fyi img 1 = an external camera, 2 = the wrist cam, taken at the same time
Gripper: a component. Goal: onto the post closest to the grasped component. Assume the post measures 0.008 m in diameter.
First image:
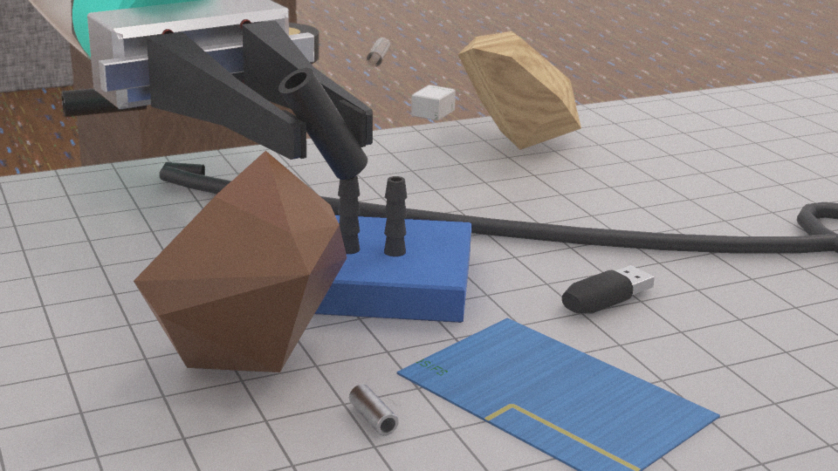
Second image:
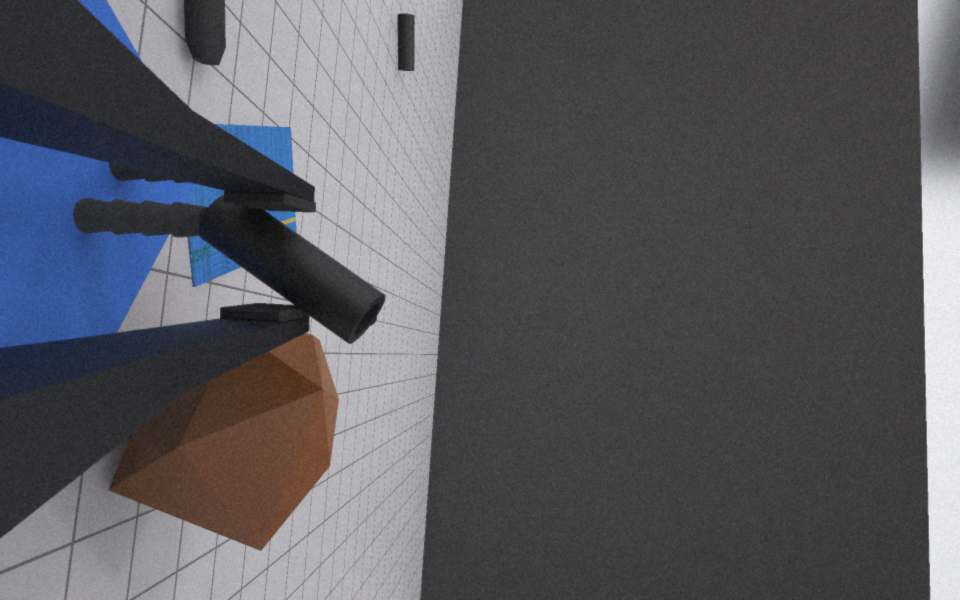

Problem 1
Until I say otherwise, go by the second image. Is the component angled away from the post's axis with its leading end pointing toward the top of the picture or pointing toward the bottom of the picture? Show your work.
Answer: Leading end at [221, 215]
30 mm back along its center line: [328, 292]
If it were straight, that would be at [352, 221]
The difference has a component of 71.0 px toward the bottom of the picture
At about 4.59 px/mm, that's 71.0 / 4.59 = 15.5 mm
Its tail end leans asin(15.5 / 30) = 31° that way, so its leading end points toward the top of the picture
Final answer: Up
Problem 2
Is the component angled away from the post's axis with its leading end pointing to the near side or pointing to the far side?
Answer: Far side
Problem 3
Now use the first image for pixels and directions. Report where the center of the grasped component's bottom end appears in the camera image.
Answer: [352, 167]
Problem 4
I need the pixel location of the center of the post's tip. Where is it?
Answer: [348, 176]
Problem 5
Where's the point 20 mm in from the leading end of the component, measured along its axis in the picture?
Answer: [324, 125]
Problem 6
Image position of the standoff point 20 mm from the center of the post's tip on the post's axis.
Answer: [348, 123]
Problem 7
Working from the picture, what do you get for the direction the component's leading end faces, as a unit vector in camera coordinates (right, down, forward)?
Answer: [0.43, 0.69, 0.58]
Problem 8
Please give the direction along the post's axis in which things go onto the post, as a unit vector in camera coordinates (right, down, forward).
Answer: [-0.02, 0.91, 0.41]
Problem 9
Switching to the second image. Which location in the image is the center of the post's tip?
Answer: [206, 221]
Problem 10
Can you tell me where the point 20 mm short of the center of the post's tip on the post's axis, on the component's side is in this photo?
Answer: [293, 225]
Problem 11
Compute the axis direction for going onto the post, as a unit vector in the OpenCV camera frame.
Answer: [-1.00, -0.05, 0.08]
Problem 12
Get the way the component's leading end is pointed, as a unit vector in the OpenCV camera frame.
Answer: [-0.82, -0.56, 0.09]
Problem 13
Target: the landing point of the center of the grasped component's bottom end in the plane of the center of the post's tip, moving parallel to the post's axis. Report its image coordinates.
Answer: [206, 215]
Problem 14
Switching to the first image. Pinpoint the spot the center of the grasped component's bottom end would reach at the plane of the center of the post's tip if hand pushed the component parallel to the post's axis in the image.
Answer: [352, 176]
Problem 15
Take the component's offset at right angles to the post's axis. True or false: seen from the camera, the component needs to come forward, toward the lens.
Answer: True
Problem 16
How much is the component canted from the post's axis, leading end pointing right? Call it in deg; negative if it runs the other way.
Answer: +28
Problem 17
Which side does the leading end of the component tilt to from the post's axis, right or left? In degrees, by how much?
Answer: 28 deg right
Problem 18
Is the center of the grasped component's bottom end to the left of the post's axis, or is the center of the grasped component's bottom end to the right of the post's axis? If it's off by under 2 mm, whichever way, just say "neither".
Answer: neither
